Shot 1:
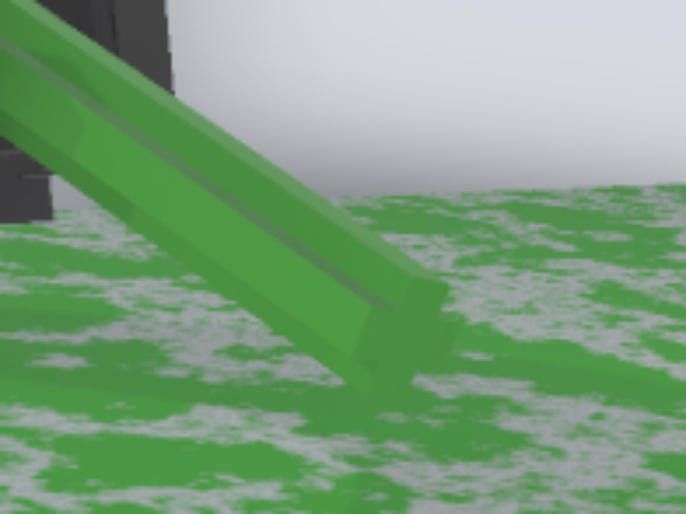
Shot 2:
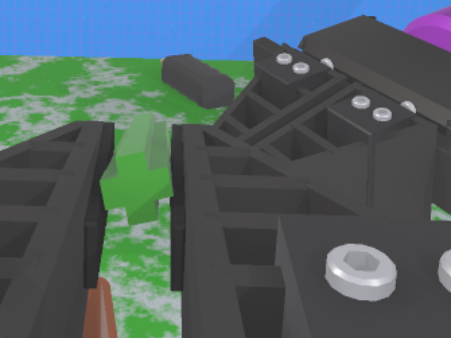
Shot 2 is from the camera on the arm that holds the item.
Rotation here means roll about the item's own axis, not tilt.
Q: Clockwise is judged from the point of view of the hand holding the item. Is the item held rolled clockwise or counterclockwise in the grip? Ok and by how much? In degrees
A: Counterclockwise, 13°
